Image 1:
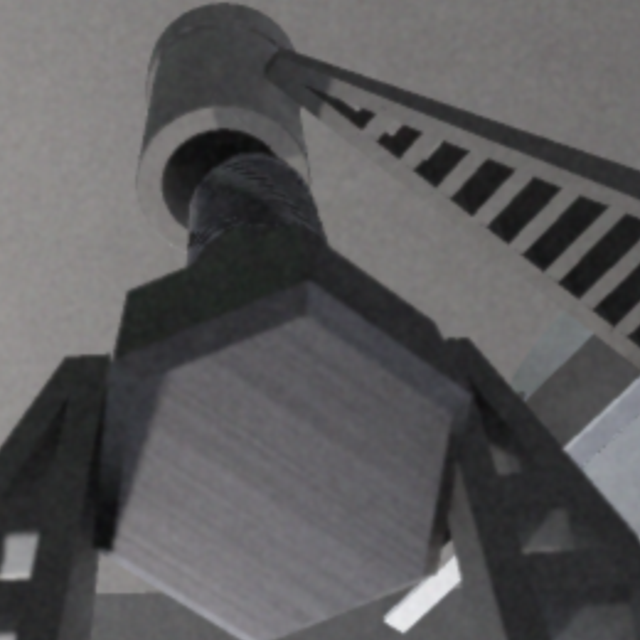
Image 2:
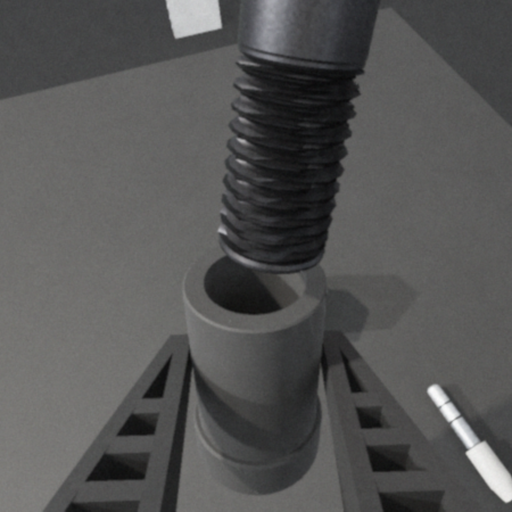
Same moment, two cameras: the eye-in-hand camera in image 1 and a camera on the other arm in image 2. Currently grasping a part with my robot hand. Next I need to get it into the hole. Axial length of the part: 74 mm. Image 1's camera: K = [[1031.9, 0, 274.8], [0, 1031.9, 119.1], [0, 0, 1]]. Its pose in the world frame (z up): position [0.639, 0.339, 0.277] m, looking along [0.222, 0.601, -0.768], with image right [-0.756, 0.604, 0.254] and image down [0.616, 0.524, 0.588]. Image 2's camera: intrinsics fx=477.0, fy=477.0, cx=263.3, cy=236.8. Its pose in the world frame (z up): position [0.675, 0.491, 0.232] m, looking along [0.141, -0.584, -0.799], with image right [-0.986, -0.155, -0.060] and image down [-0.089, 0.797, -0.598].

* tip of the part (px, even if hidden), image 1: [253, 212]
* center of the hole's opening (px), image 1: [223, 185]
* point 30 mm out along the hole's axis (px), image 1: [223, 282]
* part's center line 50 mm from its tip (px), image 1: [268, 357]
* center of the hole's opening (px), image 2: [254, 279]
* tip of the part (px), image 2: [271, 246]
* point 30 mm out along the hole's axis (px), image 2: [251, 138]
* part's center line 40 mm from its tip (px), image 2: [309, 5]
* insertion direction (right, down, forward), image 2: [0.01, 0.82, 0.57]
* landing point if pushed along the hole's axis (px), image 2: [271, 289]
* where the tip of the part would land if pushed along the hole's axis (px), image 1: [251, 183]
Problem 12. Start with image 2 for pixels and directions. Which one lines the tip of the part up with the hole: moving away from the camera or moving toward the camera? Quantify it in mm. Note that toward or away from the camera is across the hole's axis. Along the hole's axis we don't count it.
away, 3 mm
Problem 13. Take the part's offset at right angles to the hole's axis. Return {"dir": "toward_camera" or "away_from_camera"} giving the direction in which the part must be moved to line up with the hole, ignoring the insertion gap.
{"dir": "away_from_camera"}
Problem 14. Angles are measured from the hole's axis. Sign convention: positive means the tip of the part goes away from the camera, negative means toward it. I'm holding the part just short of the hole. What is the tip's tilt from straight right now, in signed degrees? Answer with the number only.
-6
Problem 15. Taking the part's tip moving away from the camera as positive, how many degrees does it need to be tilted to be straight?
6°
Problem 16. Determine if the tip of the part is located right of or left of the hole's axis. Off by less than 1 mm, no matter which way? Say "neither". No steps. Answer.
right
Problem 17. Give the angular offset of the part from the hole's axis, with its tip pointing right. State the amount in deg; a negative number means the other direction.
-8
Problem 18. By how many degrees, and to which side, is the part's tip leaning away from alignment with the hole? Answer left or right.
8 degrees, left
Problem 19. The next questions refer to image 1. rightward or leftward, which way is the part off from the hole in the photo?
rightward
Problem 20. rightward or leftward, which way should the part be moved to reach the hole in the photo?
leftward
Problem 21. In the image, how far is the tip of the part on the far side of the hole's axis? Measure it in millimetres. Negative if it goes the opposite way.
0
